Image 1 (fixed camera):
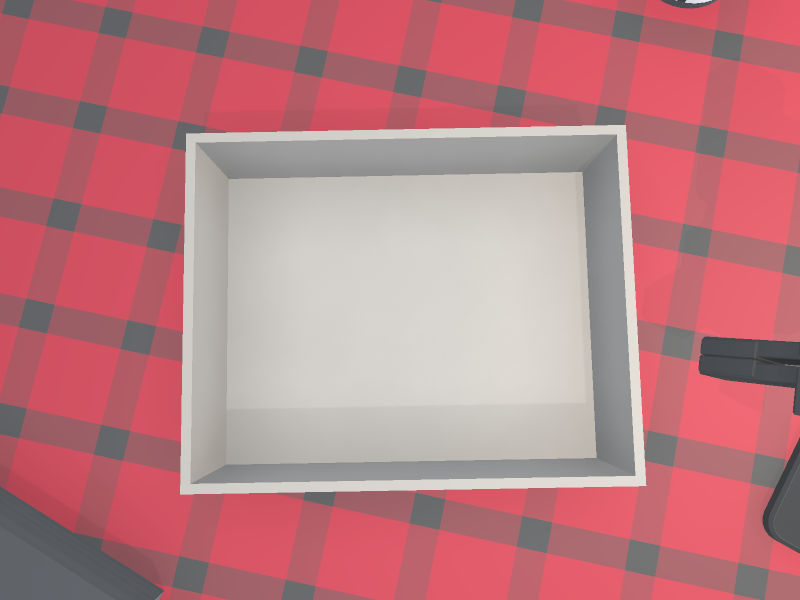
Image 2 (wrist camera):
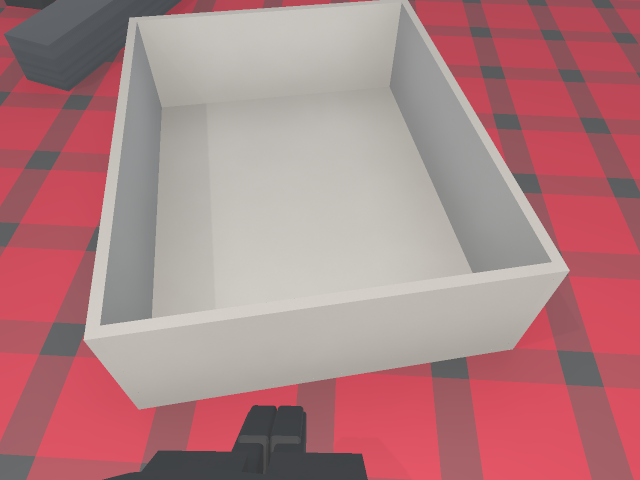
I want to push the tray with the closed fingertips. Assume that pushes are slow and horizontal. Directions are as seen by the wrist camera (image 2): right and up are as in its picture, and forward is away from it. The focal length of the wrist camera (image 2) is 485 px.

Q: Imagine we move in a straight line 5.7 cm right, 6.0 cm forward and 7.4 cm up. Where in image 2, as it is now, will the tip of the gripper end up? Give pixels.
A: (438, 195)

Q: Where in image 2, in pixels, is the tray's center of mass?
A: (299, 178)

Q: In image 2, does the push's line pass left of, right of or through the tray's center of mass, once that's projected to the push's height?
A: Right of it

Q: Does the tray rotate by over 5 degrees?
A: Yes.
